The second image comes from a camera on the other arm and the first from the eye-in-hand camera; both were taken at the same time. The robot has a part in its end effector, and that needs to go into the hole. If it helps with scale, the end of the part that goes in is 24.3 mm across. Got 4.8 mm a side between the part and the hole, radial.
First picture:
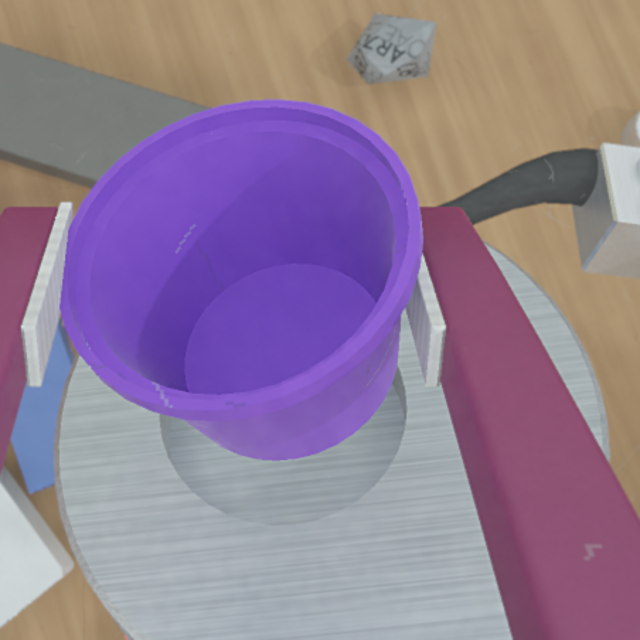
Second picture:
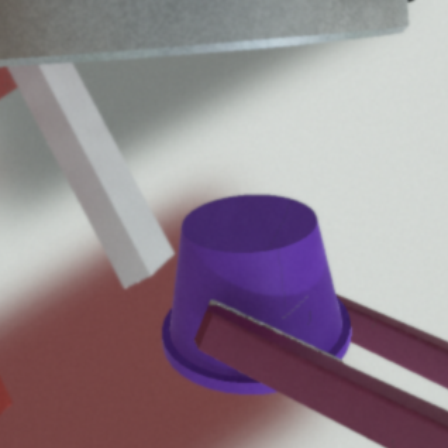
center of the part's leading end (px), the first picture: [286, 355]
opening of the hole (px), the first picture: [281, 404]
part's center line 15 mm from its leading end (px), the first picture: [250, 279]
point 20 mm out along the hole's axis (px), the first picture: [268, 331]
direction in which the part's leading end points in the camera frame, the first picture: [0.27, 0.58, 0.77]
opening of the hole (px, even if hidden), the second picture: [184, 47]
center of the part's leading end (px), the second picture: [249, 220]
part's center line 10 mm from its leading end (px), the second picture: [252, 272]
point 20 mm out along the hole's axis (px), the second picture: [193, 156]
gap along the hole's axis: 31.6 mm
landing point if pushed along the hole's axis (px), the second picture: [235, 44]
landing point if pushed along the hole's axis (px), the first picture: [304, 470]

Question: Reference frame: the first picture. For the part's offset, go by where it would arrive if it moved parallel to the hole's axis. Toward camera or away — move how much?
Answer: 10.0 mm away from the camera.

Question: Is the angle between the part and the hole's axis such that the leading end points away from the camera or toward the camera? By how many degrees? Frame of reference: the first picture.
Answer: 3° toward

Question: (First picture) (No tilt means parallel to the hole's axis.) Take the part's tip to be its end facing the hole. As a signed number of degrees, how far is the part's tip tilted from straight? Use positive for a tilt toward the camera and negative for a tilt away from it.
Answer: +3°

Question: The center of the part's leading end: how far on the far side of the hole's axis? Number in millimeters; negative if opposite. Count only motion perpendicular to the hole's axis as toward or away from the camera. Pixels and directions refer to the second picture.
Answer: -4.0
